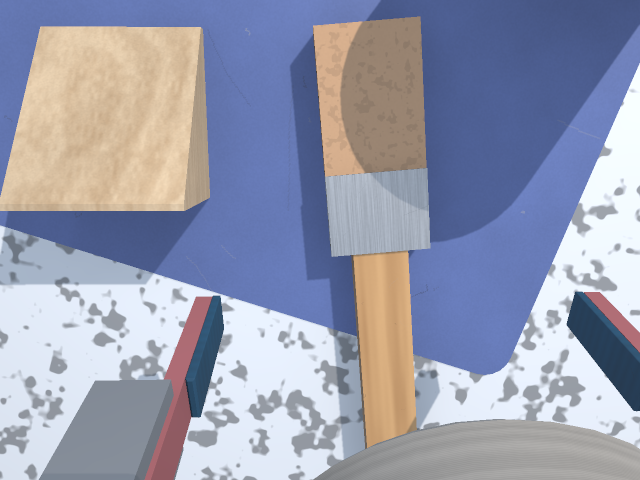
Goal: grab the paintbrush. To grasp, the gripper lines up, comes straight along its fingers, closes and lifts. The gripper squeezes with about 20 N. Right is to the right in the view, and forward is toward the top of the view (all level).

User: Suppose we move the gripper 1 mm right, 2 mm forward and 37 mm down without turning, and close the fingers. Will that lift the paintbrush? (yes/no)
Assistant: yes
